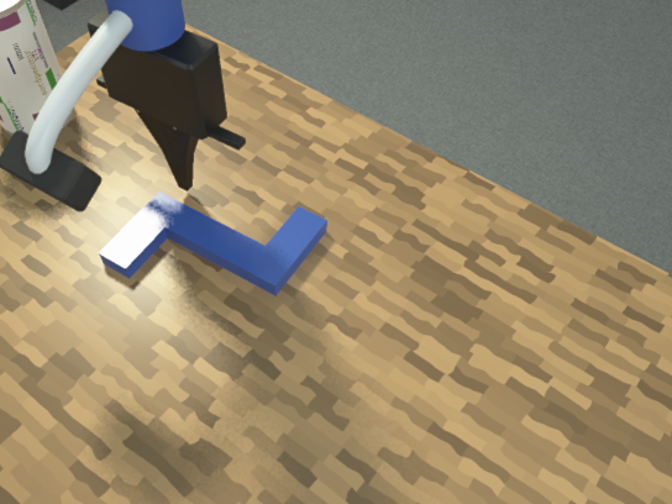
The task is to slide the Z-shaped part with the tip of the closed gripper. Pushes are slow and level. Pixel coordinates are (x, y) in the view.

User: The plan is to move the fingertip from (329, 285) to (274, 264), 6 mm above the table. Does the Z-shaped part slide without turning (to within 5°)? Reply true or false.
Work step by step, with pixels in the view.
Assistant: In the view, it goes mostly left.
The center of mass is at (215, 241).
The push's line passes through the center of mass.
Pushing left, through the center of mass, slides it with almost no turn.
Answer: true
